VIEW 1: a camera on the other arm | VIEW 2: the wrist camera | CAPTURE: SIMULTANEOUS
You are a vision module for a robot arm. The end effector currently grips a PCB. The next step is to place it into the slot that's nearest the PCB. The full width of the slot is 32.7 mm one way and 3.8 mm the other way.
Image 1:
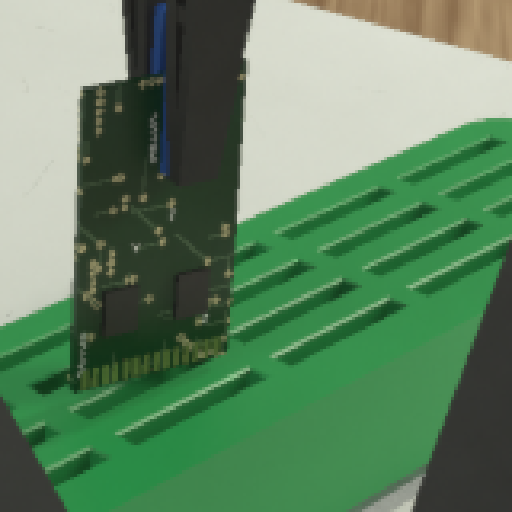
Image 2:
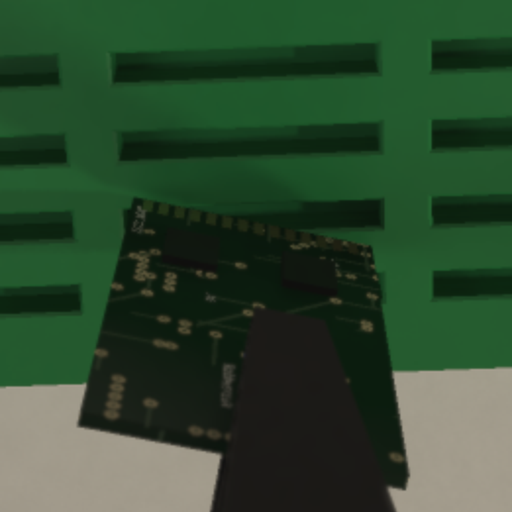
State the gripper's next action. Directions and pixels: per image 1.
Twist the PCB 15° counterclockwise, as seen from its back end. Then guide it straight in.
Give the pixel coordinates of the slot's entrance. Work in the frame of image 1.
(147, 381)
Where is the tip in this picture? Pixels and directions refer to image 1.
(149, 371)
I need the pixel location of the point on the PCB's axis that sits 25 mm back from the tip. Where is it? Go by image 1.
(156, 239)
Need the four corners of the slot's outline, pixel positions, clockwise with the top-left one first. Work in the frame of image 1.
(72, 409), (202, 346), (219, 354), (88, 418)
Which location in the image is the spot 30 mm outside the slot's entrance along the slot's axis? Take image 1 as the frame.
(157, 221)
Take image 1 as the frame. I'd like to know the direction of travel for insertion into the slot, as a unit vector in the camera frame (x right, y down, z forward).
[0.02, 0.92, 0.39]
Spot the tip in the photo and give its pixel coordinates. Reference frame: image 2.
(252, 226)
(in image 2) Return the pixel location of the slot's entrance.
(252, 219)
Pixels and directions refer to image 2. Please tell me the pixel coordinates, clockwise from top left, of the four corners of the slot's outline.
(122, 210), (381, 200), (381, 227), (124, 237)
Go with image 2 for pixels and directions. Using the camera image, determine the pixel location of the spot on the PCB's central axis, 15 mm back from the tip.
(250, 275)
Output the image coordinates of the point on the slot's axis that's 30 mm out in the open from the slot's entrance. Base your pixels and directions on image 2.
(249, 323)
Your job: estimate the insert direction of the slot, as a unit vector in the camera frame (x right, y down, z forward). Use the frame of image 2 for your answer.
[0.00, -0.33, 0.94]
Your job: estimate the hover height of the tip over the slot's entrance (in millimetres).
1.9
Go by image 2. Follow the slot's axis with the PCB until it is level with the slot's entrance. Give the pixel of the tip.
(252, 220)
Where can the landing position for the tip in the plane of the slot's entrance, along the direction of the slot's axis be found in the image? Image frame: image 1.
(148, 381)
